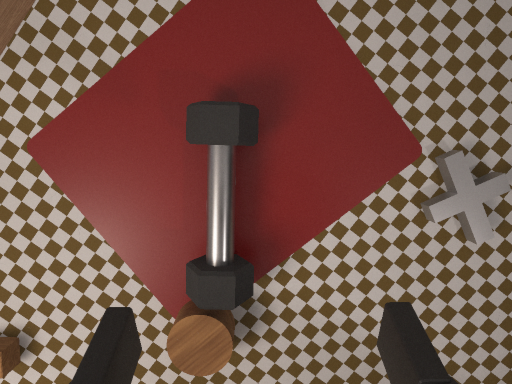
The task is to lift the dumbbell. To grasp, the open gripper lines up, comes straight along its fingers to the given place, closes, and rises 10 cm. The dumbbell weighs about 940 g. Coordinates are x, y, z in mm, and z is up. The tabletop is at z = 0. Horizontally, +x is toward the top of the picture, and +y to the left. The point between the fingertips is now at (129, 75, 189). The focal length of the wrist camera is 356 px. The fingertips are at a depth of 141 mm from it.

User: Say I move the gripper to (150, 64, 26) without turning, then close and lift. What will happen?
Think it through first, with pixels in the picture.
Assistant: Open fingertips: (212, 204) and (326, 202)
Their height above the table: 26 mm
Way in: a finger hits the dumbbell at (211, 225).
Answer: A finger hits the dumbbell on the way in.

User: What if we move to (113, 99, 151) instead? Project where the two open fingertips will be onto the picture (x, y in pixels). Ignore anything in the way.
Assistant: (116, 320) and (306, 317)

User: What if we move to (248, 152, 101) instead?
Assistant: (48, 64) and (209, 61)
